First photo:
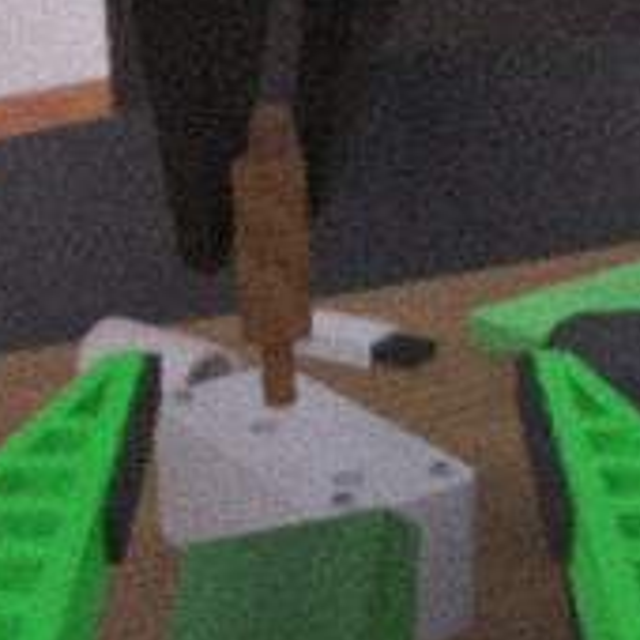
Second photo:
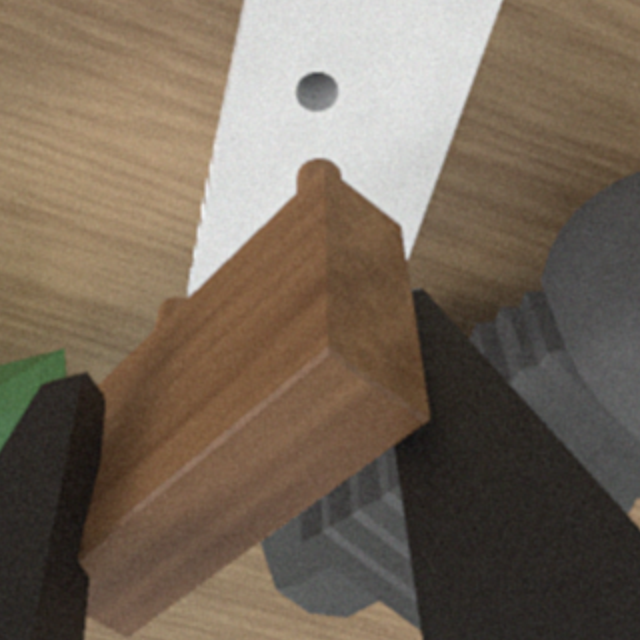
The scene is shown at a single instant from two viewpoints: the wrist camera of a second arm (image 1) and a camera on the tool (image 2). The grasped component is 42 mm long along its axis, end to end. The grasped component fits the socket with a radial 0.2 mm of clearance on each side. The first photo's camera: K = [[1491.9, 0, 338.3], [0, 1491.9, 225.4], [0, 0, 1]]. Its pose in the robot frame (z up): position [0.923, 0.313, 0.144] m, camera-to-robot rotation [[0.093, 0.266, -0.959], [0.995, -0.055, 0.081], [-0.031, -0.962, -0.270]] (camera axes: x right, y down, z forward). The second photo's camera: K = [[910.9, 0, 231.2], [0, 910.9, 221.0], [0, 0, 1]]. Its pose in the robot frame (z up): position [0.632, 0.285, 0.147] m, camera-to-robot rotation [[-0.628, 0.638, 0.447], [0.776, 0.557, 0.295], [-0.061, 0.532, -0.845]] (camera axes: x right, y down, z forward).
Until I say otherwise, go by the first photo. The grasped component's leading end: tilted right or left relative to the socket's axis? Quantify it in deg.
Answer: 1° right

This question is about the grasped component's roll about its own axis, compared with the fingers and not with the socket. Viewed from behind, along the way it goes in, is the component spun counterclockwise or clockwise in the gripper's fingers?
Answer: counterclockwise

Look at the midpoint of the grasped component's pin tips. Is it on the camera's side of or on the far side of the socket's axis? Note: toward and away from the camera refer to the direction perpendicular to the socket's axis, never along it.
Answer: Camera's side

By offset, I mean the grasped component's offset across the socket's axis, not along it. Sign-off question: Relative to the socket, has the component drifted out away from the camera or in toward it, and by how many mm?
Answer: In toward the camera, 4.2 mm

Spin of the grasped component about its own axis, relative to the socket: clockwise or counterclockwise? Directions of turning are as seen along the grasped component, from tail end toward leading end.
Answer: Clockwise

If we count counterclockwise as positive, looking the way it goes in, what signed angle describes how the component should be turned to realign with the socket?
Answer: 28°
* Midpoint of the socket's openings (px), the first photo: [304, 451]
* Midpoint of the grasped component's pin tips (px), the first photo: [276, 372]
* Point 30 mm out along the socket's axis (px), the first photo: [297, 289]
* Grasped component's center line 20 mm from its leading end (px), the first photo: [269, 260]
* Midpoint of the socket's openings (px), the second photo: [293, 180]
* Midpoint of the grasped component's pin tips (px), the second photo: [245, 246]
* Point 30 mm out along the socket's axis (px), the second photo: [292, 310]
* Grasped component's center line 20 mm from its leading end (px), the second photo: [233, 350]
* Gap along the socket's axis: 16.8 mm
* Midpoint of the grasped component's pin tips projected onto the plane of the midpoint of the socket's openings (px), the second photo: [251, 180]
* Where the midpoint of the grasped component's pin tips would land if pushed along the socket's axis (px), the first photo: [280, 462]
